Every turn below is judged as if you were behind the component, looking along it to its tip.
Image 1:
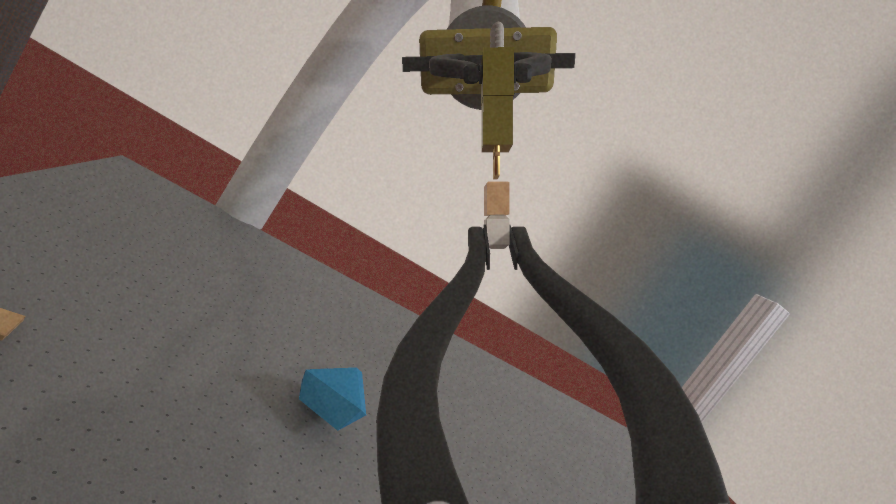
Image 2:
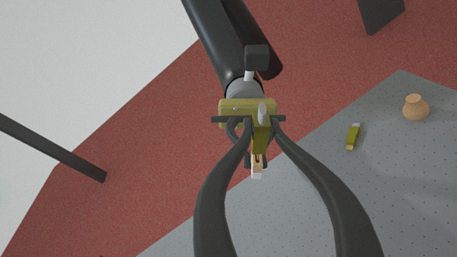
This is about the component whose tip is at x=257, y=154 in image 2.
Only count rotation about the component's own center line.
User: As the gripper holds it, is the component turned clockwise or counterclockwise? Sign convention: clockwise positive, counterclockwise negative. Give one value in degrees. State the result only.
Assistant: -2
